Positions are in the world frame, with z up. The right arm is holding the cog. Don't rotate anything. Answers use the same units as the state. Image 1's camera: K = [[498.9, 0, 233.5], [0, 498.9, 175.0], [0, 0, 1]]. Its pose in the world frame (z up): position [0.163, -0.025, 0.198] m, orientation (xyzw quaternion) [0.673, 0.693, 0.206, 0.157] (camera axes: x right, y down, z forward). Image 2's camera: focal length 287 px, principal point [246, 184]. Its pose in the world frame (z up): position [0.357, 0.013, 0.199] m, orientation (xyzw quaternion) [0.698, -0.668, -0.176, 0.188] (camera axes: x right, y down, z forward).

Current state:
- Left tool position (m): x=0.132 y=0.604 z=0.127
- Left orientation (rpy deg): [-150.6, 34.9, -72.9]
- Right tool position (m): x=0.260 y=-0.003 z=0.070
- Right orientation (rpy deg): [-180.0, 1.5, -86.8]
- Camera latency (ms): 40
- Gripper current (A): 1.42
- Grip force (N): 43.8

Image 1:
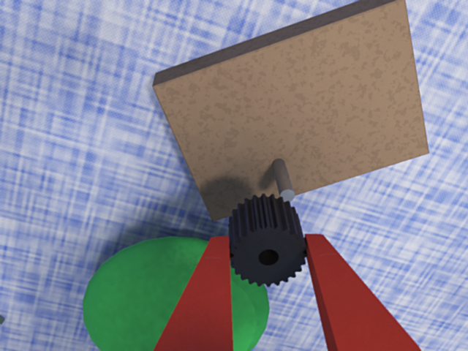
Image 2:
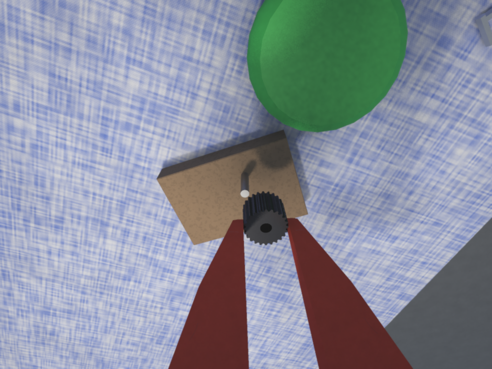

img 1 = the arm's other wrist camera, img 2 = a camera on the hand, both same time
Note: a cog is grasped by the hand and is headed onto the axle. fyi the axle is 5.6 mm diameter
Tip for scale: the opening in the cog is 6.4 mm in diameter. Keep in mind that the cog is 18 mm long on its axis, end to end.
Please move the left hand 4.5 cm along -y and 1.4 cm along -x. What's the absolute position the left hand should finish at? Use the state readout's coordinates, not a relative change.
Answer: x=0.118 y=0.559 z=0.127
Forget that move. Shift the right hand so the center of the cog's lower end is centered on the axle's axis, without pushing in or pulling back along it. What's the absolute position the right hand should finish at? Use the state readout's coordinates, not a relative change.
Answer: x=0.259 y=0.008 z=0.070
